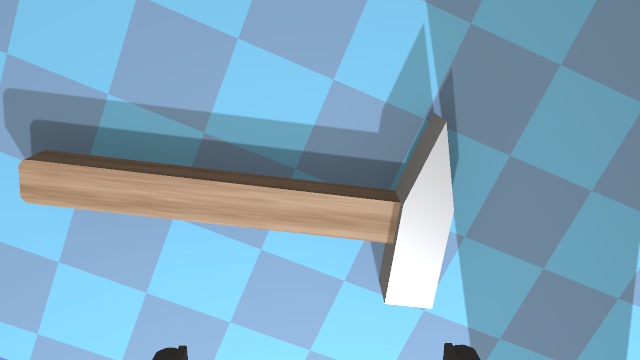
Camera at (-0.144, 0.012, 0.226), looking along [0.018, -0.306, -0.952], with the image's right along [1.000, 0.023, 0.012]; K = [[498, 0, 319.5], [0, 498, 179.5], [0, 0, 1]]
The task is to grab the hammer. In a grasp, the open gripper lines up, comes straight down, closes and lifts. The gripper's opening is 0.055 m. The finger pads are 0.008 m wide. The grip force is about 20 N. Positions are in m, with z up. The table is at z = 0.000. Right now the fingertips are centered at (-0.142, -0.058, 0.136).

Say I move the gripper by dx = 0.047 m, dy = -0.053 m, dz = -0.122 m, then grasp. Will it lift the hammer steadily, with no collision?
Yes

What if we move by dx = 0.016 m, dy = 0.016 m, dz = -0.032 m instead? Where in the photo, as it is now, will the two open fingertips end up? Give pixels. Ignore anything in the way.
(271, 232) and (477, 231)

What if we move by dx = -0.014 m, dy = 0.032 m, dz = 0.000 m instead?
(107, 222) and (387, 220)

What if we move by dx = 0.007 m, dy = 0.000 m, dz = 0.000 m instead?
(220, 359) and (474, 357)

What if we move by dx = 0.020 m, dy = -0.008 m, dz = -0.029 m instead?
(285, 318) and (484, 316)

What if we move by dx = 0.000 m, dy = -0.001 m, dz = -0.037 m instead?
(219, 277) and (410, 276)
